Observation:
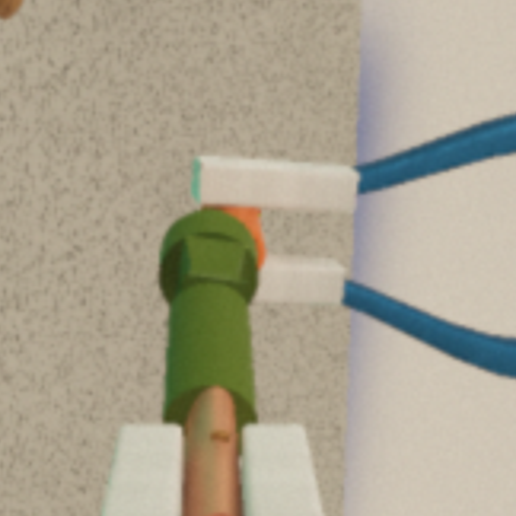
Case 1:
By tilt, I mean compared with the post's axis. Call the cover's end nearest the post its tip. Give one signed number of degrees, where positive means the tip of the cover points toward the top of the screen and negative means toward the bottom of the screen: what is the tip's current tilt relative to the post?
13
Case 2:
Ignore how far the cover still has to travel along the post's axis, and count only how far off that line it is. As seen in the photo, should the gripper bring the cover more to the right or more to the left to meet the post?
It should bring it more to the right.
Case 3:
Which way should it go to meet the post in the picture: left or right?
Right
